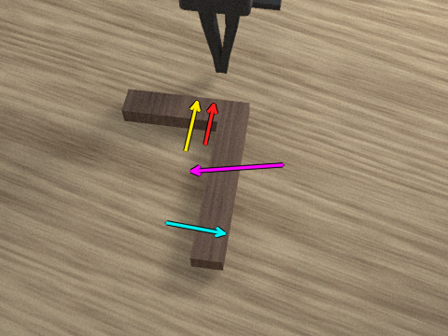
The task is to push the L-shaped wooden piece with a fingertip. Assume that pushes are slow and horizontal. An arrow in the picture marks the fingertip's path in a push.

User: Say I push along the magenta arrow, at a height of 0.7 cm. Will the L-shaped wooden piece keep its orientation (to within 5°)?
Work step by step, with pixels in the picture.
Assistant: The push goes from (282, 165) to (191, 171).
In the picture, it goes mostly left.
The center of mass is at (204, 153).
The push's line passes below the center of mass.
Pushing left, below the center of mass, turns it clockwise.
Answer: No
